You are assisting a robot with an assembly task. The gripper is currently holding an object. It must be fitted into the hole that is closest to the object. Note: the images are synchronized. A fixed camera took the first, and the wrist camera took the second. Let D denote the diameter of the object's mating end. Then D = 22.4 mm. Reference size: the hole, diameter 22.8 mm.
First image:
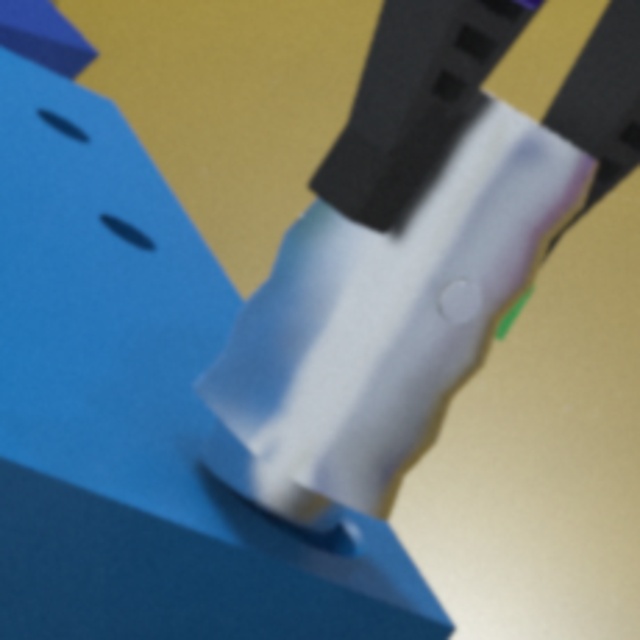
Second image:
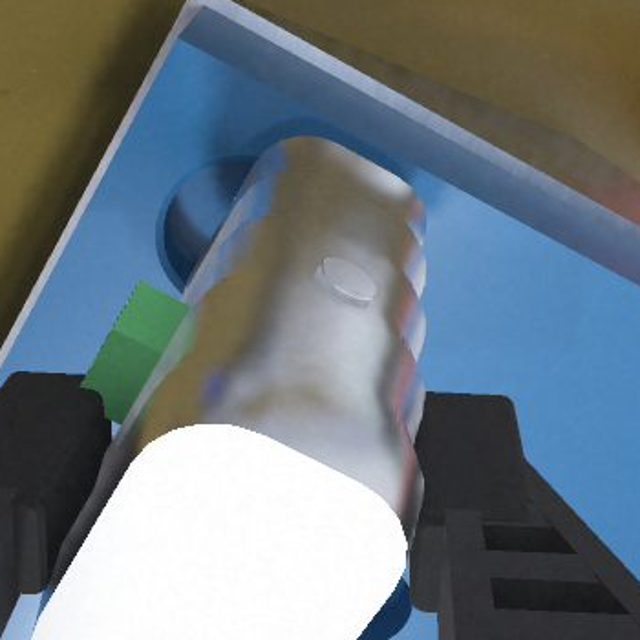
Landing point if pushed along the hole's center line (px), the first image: (256, 504)

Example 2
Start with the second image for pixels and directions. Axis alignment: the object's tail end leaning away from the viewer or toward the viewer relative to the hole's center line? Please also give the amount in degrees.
Away, 6 deg

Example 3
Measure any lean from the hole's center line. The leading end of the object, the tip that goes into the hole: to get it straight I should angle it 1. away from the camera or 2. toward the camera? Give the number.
1
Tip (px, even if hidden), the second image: (308, 242)
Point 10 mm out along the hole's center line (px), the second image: (237, 265)
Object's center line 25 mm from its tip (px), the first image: (355, 344)

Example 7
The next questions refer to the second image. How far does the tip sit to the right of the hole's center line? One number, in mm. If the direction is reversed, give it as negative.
+9.4

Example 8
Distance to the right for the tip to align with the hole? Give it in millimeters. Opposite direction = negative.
-9.4
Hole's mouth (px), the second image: (242, 237)
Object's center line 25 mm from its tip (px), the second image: (284, 336)

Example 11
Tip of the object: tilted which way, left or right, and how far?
6° to the right
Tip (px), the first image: (264, 492)
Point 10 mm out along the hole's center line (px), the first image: (329, 451)
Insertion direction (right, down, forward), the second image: [-0.08, -0.26, 0.96]
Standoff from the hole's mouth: 2.2 mm
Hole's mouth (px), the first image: (293, 506)
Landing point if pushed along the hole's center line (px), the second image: (308, 236)
